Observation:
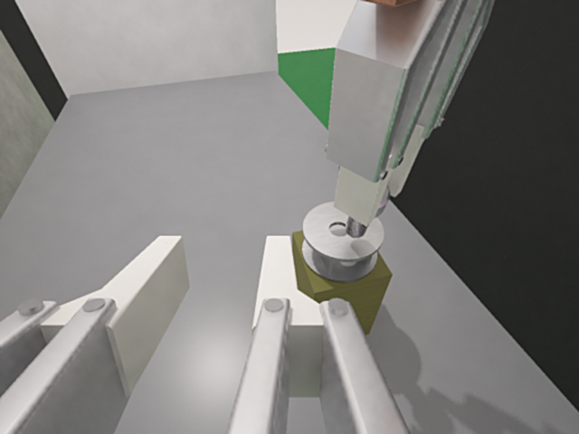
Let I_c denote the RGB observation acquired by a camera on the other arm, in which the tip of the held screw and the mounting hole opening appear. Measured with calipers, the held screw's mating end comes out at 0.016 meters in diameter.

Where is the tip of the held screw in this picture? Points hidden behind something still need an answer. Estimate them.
(355, 229)
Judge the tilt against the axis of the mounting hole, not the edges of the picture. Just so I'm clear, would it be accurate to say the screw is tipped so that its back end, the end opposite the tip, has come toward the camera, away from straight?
Yes
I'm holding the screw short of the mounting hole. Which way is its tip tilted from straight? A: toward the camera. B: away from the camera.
B
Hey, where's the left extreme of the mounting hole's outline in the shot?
(329, 227)
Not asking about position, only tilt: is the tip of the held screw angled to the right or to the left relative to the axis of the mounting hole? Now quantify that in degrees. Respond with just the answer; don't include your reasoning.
3 degrees left
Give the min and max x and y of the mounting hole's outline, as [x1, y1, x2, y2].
[329, 221, 349, 236]
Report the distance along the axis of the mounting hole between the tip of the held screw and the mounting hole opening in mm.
13.0 mm
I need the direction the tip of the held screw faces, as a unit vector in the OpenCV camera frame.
[0.04, 0.47, 0.88]
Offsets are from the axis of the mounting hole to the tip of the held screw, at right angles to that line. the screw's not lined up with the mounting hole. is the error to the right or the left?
to the right
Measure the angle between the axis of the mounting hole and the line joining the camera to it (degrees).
45
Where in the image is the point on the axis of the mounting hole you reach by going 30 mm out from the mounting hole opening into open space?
(343, 201)
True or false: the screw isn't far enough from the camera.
True
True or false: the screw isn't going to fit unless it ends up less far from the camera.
False
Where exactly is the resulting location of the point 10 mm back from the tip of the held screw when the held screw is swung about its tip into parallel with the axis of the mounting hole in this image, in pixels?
(357, 220)
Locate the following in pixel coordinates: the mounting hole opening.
(339, 229)
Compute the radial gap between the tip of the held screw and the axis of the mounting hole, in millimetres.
16.0
